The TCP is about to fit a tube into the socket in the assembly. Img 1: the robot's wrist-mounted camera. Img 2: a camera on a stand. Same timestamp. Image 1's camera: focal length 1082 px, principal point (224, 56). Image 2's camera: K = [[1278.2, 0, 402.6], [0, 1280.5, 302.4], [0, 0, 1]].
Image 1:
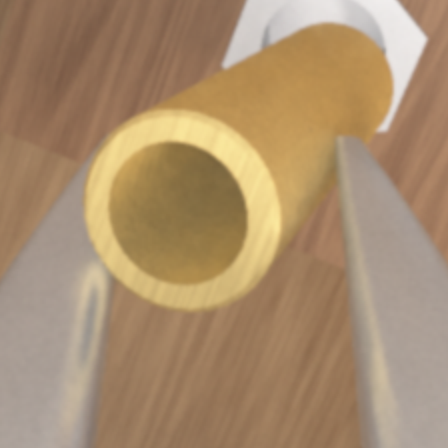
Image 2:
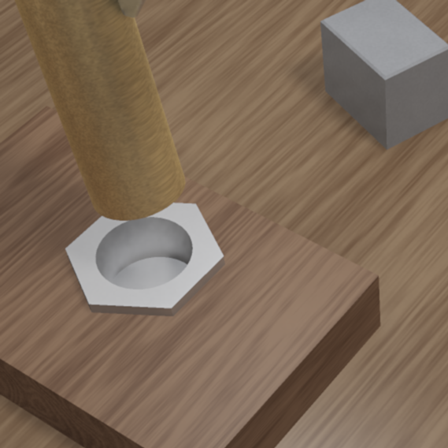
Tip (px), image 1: (329, 85)
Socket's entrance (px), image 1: (322, 52)
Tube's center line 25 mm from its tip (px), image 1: (297, 112)
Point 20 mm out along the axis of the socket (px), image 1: (316, 80)
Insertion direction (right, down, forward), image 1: [0.15, -0.26, 0.95]
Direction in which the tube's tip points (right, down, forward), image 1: [0.30, -0.15, 0.94]
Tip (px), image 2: (138, 190)
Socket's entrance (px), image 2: (144, 252)
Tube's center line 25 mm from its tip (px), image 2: (109, 106)
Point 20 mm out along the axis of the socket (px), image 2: (131, 199)
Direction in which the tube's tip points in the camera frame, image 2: [0.14, 0.73, 0.67]
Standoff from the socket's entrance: 2.36 cm
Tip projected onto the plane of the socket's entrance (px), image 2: (153, 253)
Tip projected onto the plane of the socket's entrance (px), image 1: (336, 52)
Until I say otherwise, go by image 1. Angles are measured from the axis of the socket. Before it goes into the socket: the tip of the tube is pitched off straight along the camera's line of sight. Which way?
Away from the lens
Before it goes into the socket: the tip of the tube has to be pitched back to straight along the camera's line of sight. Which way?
Toward the lens
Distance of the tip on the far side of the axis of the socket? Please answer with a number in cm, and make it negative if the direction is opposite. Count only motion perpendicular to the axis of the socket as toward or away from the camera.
-0.06
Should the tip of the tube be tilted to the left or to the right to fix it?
The tip should be tilted to the left.
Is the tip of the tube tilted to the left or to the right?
The tip is tilted to the right.
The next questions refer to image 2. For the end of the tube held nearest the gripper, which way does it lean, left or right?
left
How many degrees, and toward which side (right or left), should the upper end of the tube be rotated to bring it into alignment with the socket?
5° to the right
